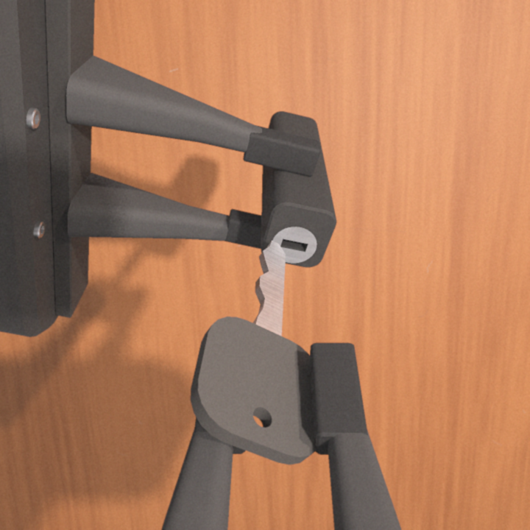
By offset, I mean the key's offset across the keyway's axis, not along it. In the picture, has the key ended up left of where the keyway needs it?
Yes
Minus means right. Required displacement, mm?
-5.9 mm
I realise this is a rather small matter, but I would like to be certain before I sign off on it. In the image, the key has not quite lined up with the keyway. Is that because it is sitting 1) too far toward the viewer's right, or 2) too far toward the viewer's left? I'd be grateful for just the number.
2
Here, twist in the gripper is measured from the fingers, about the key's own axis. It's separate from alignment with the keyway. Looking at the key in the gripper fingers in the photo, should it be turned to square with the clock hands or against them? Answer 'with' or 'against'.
against
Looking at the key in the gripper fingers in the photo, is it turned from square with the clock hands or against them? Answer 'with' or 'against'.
with
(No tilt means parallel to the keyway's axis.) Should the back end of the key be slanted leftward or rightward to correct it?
It should be slanted rightward.
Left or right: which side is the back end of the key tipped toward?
Left
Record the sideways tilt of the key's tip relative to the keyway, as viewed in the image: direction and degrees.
Right, 3°
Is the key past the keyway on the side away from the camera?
No
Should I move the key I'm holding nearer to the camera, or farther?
I should move it farther.
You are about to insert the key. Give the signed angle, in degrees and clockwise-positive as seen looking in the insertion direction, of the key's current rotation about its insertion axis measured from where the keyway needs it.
+17°
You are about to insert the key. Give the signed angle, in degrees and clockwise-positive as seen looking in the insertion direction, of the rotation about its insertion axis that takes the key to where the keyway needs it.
-17°
